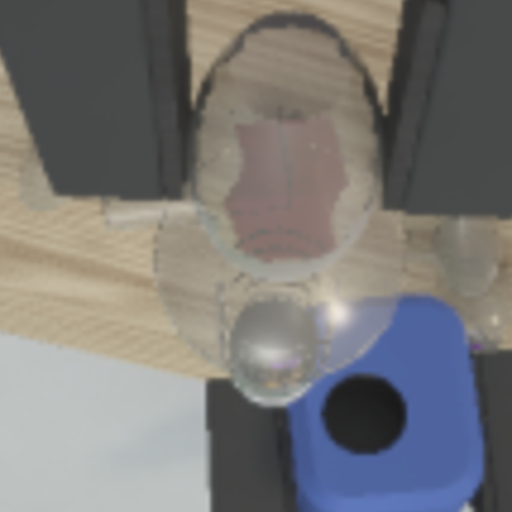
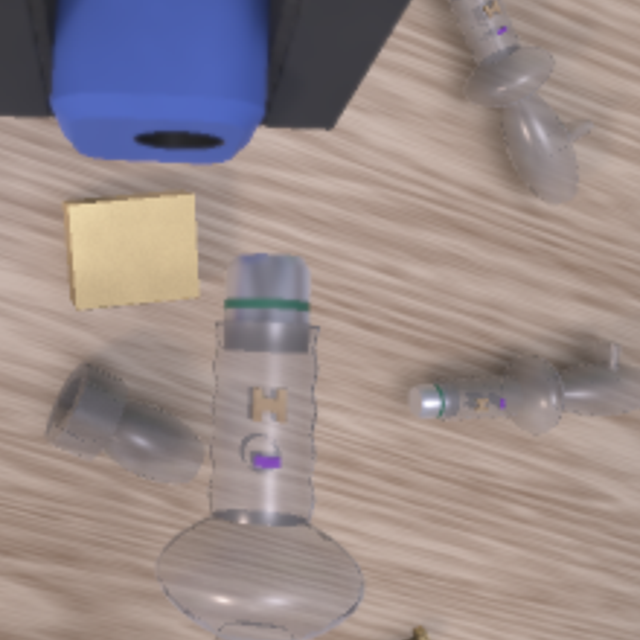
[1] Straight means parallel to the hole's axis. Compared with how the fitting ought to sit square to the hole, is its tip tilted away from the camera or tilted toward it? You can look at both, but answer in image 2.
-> Away from the camera
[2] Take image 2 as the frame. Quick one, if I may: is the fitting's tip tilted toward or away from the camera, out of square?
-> Away
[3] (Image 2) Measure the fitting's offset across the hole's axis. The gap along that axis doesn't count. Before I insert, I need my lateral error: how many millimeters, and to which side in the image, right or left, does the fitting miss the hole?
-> 10.8 mm, right
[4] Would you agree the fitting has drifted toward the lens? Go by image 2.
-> No
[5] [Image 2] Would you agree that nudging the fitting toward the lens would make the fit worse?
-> No
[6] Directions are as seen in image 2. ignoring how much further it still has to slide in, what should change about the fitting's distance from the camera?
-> make it closer
